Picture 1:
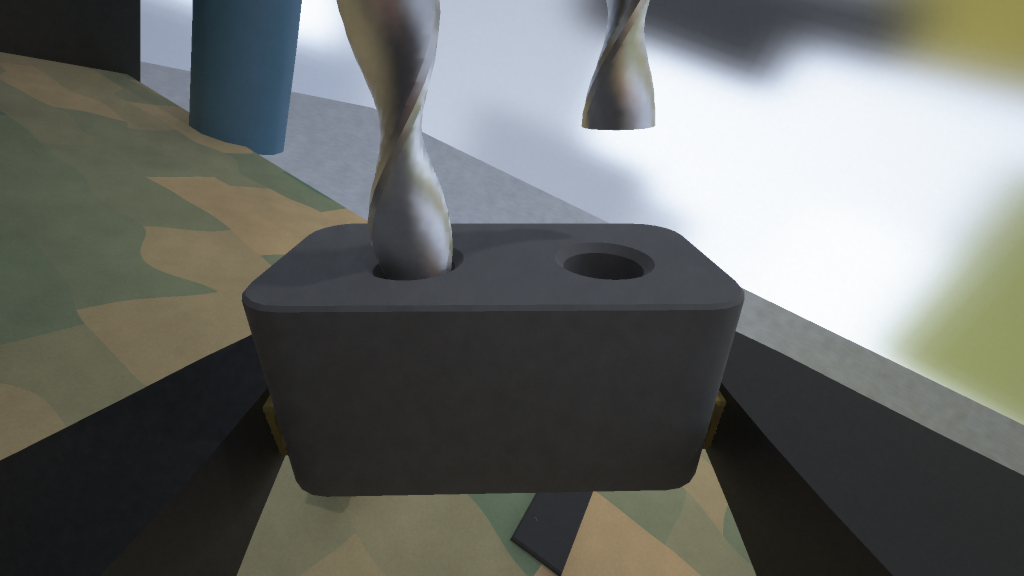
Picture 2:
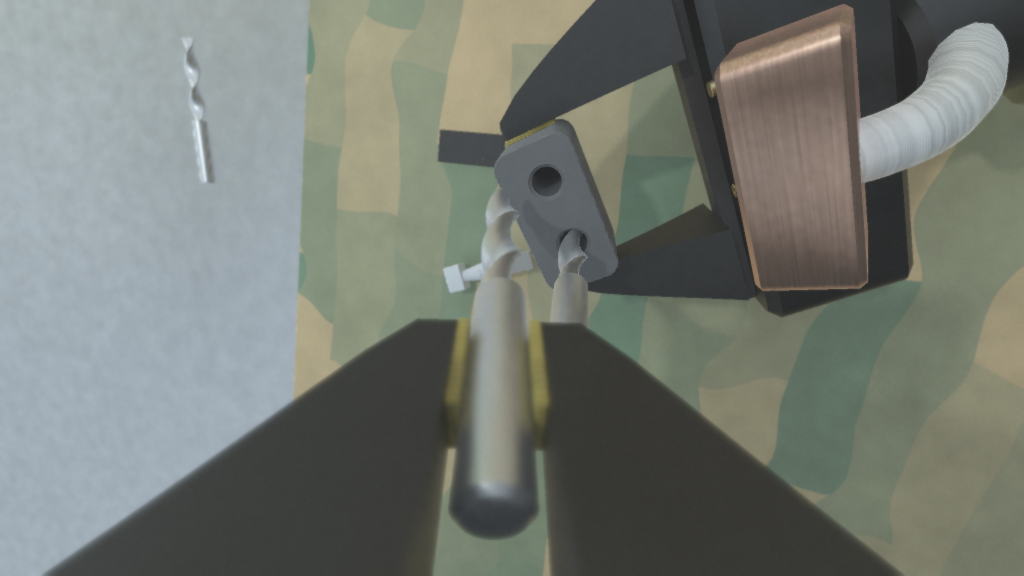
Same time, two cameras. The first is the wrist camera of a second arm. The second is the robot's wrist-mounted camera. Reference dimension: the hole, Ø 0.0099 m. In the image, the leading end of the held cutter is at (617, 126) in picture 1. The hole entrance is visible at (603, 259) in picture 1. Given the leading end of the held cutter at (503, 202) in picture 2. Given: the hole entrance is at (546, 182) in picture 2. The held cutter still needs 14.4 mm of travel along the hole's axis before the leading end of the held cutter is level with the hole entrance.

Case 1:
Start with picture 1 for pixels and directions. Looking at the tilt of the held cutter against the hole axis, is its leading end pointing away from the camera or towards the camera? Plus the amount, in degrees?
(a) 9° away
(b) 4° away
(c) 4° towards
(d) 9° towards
a
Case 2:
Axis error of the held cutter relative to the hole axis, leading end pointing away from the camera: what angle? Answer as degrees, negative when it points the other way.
9
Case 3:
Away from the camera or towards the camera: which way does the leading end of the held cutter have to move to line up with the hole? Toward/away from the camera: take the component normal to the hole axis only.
towards
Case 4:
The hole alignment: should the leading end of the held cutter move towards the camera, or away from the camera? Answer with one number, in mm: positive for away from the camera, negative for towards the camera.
-12.3
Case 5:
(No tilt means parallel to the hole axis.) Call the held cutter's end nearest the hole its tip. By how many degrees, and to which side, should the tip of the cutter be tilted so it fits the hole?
2° to the left
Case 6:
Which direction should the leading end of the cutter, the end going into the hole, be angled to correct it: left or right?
left
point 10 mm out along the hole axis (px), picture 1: (613, 177)
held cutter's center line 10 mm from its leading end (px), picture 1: (624, 40)
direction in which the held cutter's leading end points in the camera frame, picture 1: [0.06, 0.83, 0.56]
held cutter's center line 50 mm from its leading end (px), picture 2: (500, 285)
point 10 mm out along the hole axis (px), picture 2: (544, 192)
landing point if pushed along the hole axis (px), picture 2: (510, 188)
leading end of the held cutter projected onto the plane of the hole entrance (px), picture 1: (606, 229)
